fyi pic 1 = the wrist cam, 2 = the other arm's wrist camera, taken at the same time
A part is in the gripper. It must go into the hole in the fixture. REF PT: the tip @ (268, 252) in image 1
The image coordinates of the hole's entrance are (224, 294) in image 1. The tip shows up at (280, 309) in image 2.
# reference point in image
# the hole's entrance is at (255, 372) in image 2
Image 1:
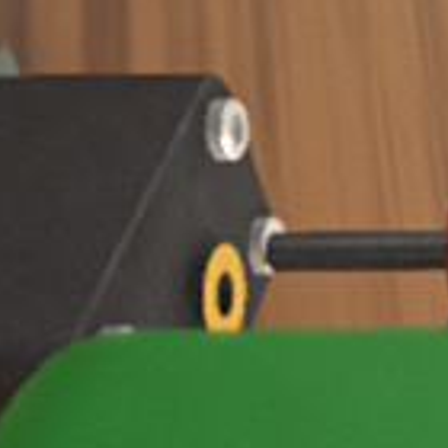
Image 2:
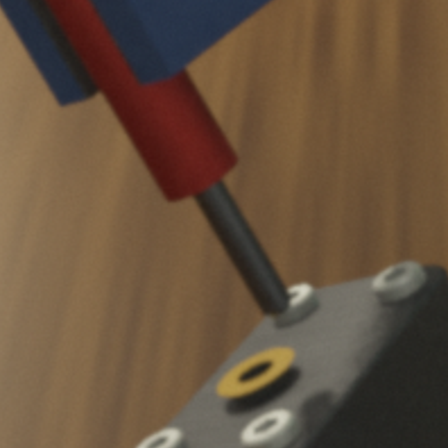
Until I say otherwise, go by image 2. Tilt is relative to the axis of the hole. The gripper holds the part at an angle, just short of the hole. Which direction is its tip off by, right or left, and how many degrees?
Right, 2 degrees
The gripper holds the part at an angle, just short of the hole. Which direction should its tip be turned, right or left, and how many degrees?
Left, 2 degrees
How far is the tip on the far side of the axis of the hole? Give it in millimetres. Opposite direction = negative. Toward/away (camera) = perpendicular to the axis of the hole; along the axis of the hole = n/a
-3.9
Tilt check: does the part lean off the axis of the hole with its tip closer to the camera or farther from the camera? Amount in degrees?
Farther, 1°
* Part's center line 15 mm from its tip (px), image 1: (424, 250)
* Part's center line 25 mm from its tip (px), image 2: (170, 126)
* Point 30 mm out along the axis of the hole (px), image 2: (134, 152)
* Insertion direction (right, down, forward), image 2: [0.48, 0.86, 0.17]
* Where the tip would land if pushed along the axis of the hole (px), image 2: (306, 357)
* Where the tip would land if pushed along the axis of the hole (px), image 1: (201, 252)
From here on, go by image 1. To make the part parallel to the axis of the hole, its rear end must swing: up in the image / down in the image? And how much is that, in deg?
0°
